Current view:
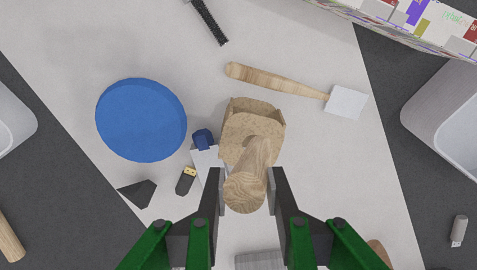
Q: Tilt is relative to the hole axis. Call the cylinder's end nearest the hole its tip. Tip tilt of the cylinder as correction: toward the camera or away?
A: As correction, the tip should be tilted 17.0° toward the camera.
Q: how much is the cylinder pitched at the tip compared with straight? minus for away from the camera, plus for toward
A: -17.0°
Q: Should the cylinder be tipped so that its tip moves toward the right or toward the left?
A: Its tip should move toward the left.
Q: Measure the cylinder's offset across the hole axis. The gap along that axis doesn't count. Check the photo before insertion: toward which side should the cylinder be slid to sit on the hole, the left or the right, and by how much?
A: The left, 6.1 mm
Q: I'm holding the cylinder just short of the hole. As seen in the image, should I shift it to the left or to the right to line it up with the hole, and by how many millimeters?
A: To the left, 6.1 mm
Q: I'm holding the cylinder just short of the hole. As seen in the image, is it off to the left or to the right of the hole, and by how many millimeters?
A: To the right, 6.1 mm
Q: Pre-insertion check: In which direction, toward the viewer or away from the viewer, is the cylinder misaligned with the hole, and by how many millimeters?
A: Toward the viewer, 14.2 mm
